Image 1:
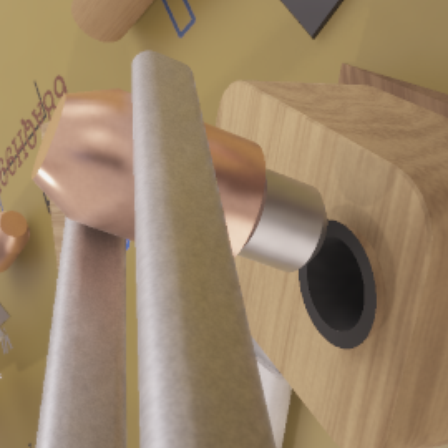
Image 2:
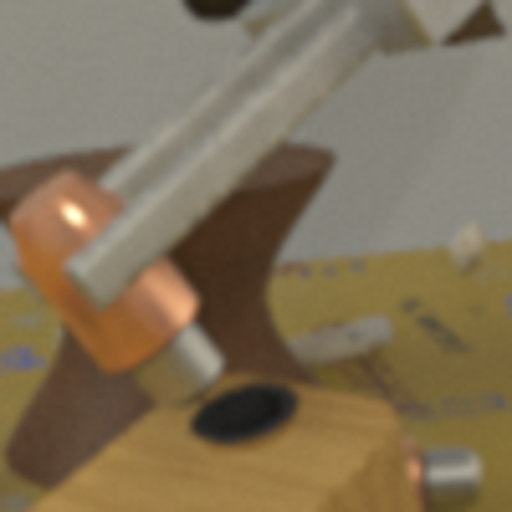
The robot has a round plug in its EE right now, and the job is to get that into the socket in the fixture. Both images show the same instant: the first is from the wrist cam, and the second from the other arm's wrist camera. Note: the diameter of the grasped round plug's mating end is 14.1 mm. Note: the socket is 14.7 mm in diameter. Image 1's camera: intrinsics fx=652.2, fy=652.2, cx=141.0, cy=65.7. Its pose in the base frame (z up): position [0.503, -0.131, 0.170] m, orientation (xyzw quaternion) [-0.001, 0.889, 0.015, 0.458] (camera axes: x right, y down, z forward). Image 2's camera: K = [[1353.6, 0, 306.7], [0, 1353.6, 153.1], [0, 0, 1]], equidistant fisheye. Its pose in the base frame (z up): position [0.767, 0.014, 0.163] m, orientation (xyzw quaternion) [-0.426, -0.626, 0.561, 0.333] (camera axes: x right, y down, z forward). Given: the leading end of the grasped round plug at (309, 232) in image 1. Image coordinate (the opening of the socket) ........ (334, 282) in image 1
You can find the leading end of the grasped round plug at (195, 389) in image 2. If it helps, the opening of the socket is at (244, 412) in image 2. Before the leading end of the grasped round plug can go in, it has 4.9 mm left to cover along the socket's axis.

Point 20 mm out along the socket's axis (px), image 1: (223, 292)
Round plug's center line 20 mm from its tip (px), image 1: (196, 190)
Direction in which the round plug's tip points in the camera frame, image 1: [0.91, 0.37, 0.19]
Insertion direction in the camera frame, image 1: [0.94, 0.04, 0.35]
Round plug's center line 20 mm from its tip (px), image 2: (127, 305)
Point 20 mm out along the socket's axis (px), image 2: (215, 314)
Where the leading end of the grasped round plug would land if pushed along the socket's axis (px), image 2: (203, 412)
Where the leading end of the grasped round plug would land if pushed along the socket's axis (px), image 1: (334, 230)
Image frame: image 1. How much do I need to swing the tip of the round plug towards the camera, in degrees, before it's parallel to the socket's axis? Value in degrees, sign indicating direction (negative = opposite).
-2.0
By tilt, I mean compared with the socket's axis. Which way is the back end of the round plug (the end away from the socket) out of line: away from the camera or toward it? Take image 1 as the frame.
Away from the camera
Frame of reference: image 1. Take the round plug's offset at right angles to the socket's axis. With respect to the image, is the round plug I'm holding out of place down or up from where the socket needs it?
up
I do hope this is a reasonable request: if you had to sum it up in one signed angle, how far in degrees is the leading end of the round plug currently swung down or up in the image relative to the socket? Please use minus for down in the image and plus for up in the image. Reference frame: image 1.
-20.8°
